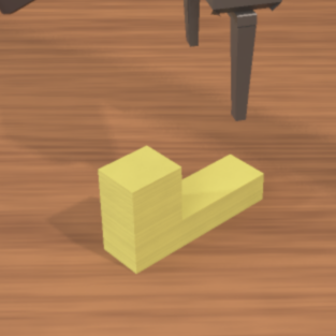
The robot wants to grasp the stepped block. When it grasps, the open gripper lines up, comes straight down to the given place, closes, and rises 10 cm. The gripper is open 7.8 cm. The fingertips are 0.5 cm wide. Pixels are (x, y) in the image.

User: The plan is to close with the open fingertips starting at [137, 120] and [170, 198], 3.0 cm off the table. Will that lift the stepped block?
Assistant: No
